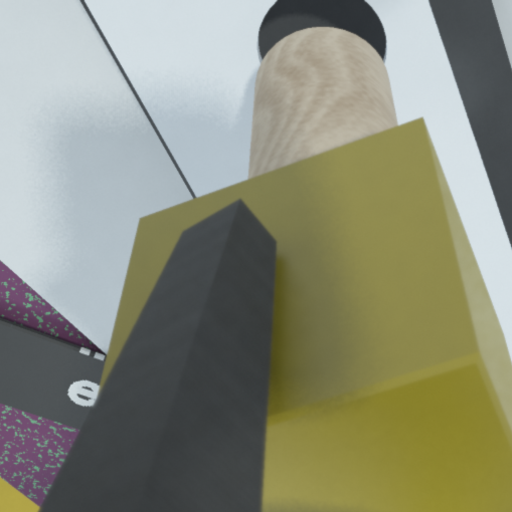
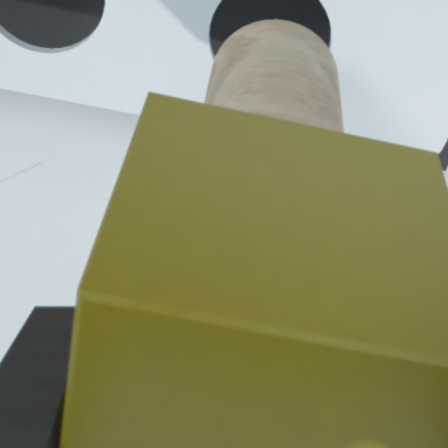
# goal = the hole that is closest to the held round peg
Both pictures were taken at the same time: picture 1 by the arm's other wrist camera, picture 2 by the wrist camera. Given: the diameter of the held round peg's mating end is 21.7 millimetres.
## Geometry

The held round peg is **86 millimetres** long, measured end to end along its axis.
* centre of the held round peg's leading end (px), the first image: (322, 91)
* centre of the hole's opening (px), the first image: (322, 48)
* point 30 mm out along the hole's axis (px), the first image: (318, 126)
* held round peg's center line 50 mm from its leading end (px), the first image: (334, 284)
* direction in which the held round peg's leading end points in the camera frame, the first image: [-0.07, -0.61, 0.79]
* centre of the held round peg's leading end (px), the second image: (274, 82)
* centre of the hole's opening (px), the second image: (270, 39)
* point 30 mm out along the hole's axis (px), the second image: (272, 102)
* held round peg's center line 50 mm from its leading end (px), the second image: (264, 246)
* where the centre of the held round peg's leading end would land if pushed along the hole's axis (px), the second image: (272, 43)
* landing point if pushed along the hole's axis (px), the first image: (324, 44)

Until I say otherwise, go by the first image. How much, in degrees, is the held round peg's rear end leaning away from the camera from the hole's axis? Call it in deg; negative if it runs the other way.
1

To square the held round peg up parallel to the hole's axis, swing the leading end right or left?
right

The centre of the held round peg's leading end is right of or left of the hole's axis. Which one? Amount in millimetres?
right, 0.4 mm

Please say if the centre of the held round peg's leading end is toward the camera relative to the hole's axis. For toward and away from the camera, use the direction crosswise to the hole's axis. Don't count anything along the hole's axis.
yes

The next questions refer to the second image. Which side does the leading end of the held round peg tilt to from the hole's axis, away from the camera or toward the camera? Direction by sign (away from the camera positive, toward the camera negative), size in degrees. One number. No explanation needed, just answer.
-1
